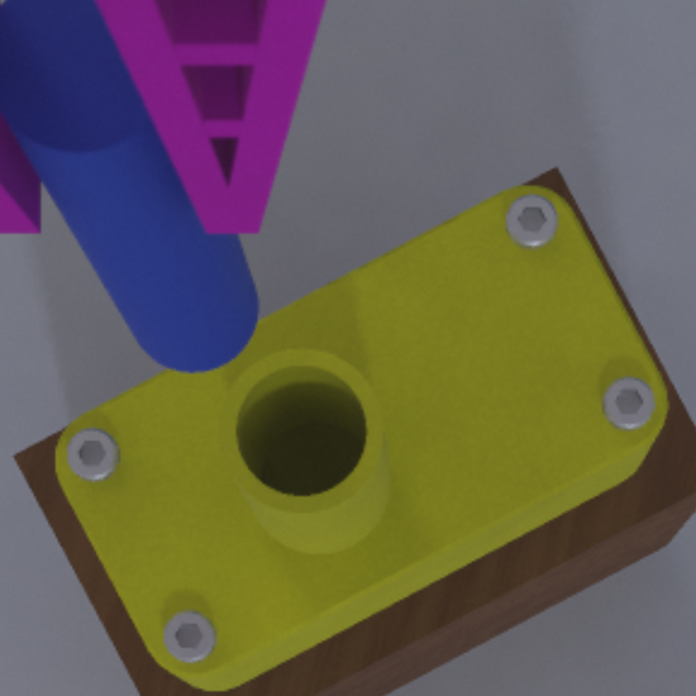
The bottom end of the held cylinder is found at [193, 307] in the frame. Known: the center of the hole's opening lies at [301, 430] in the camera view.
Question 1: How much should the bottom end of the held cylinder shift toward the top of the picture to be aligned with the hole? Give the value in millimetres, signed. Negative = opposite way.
-8.8
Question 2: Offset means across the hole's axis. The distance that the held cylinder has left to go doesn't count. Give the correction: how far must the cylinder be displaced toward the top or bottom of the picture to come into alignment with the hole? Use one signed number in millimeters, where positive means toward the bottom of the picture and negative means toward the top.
+8.8 mm
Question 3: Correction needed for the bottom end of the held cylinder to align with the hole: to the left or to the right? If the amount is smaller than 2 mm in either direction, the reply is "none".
Right
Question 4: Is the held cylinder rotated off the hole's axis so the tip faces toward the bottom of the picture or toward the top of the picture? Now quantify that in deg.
Down, 1°
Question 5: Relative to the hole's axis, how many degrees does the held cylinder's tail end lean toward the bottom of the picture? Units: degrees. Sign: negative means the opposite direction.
-1
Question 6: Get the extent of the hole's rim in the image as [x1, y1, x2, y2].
[236, 365, 366, 495]
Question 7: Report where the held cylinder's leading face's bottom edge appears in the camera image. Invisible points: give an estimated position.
[192, 372]
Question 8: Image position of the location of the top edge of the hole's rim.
[301, 365]
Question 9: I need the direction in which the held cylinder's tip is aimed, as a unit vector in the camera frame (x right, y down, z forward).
[0.01, 0.02, 1.00]
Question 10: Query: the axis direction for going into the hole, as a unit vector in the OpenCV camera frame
[0.00, 0.00, 1.00]
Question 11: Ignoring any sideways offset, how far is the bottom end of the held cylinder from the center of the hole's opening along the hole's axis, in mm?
Hard to tell from nearly end-on: about 0 to 21 mm. A side view would help.
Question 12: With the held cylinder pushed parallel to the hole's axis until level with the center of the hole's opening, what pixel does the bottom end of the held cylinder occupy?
[212, 349]
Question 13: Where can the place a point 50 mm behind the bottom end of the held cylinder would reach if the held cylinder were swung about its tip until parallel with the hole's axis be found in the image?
[110, 129]
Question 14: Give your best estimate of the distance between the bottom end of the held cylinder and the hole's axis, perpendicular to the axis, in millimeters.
13.0 mm
